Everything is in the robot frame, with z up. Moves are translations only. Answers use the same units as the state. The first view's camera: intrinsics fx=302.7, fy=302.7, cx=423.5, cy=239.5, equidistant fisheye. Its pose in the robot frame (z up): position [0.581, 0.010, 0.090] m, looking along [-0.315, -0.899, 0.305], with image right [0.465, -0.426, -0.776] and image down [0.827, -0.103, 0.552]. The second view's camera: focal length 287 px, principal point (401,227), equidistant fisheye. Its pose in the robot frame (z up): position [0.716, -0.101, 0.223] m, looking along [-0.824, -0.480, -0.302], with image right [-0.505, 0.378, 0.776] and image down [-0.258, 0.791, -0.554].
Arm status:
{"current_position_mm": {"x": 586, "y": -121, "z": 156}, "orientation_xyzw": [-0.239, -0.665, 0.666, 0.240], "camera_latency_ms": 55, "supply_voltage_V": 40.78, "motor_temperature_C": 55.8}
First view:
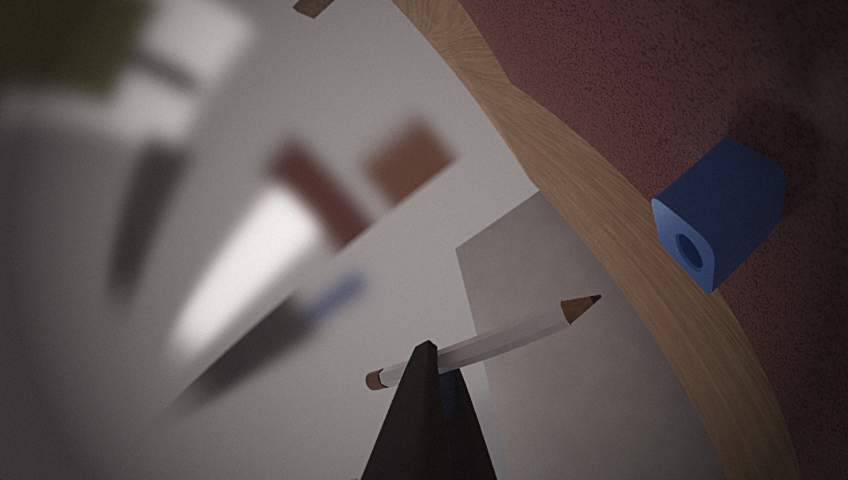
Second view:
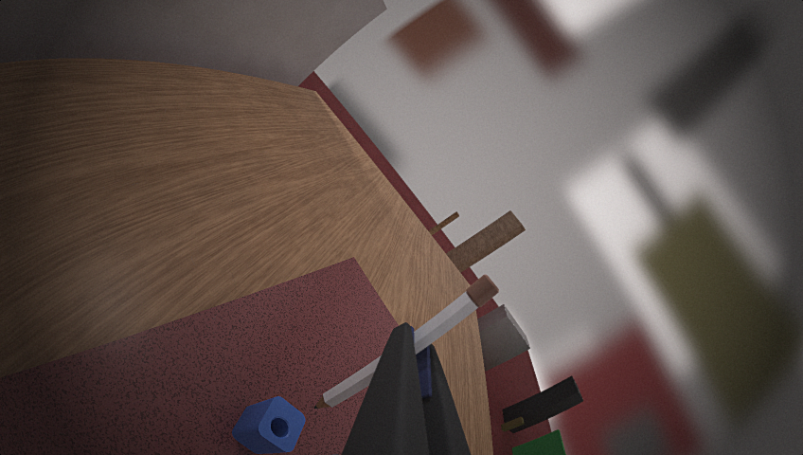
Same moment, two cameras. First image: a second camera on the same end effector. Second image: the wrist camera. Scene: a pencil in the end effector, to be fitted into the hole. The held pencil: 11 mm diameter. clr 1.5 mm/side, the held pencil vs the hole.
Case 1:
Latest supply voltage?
40.78 V

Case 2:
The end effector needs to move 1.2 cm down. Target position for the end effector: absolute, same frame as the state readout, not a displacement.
{"x": 586, "y": -121, "z": 144}
